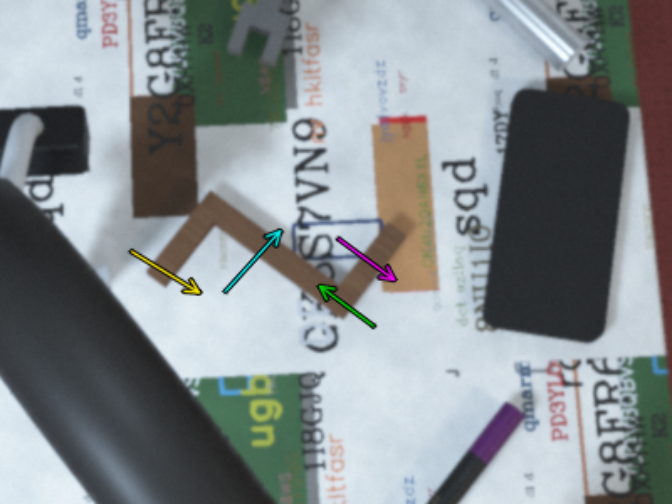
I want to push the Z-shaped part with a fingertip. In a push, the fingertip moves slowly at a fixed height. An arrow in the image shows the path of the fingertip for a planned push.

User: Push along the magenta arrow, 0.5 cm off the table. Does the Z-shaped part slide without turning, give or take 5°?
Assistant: No.
